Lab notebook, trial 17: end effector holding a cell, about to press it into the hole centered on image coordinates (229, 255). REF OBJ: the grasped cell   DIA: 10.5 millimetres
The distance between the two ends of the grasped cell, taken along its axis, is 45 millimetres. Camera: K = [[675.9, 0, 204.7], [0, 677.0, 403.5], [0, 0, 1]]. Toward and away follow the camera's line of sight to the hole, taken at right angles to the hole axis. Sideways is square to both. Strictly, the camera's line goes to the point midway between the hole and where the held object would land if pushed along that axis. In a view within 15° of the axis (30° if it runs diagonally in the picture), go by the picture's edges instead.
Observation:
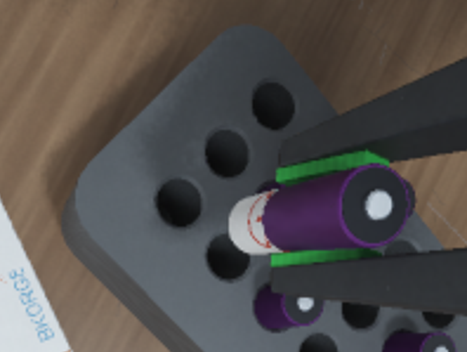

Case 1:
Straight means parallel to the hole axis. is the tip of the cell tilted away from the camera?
yes
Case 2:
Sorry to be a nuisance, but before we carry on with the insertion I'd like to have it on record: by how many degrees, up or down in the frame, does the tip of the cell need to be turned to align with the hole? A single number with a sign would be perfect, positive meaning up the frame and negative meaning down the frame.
-6°
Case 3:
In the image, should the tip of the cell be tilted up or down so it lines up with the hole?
down
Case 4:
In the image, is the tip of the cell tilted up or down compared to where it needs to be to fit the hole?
up
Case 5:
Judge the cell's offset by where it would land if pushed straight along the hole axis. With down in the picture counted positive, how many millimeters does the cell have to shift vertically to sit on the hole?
4 mm
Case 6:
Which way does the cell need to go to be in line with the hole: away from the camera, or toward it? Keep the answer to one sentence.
It needs to go away from the camera.
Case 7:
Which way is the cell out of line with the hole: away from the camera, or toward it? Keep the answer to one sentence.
It is out of line toward the camera.
